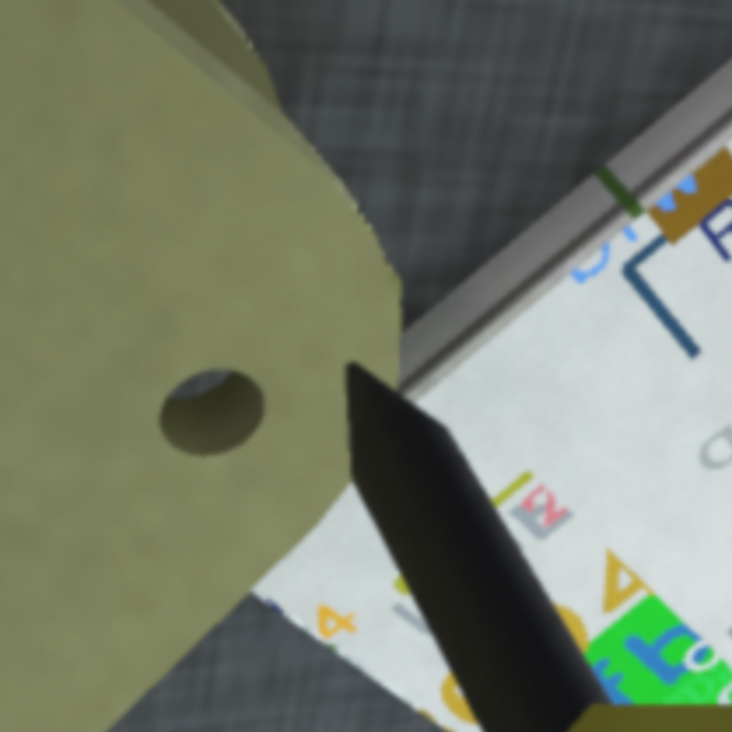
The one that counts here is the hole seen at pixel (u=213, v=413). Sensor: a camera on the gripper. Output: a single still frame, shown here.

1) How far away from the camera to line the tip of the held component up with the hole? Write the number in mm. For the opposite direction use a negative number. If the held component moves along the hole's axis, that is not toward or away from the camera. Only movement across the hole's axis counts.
6.8
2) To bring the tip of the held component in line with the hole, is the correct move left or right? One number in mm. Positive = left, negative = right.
7.7
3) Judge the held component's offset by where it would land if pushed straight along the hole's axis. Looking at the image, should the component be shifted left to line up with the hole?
Yes
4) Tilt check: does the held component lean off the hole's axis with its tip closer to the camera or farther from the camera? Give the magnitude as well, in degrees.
Closer, 1°
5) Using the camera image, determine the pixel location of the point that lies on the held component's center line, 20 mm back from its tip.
[495, 625]
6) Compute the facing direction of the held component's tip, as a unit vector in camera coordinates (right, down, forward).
[-0.44, -0.60, 0.67]
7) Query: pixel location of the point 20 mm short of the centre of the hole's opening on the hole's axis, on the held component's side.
[316, 640]
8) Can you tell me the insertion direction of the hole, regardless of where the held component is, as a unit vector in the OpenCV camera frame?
[-0.44, -0.59, 0.68]
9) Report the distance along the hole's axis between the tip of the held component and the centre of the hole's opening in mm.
10.3 mm
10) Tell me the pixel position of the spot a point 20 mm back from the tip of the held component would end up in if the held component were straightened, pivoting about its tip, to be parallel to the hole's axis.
[495, 618]
